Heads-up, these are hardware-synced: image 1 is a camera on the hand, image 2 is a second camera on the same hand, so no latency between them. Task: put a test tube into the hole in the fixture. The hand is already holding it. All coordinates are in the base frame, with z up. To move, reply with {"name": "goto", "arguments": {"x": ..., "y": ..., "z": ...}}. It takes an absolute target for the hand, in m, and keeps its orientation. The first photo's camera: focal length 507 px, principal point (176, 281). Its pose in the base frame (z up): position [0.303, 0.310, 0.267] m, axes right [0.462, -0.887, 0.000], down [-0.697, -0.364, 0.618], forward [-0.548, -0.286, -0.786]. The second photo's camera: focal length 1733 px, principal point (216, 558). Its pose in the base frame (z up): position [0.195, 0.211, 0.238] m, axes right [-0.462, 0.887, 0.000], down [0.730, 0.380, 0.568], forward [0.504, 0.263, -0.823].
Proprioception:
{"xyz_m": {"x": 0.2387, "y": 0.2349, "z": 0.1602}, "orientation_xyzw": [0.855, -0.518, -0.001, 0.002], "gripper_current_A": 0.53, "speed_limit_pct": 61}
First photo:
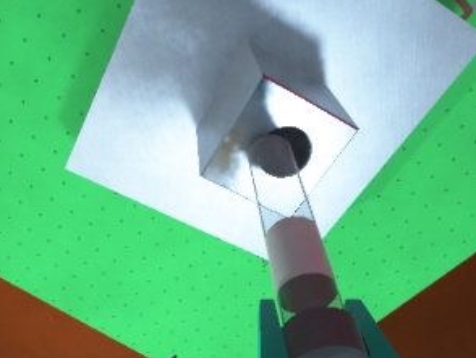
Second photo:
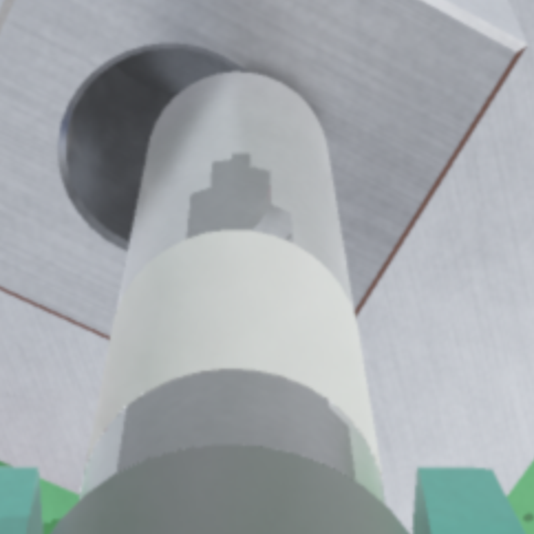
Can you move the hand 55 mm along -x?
{"name": "goto", "arguments": {"x": 0.1837, "y": 0.2349, "z": 0.1602}}

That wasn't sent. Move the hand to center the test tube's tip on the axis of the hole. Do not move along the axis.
{"name": "goto", "arguments": {"x": 0.2415, "y": 0.2294, "z": 0.1602}}

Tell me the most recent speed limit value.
61%
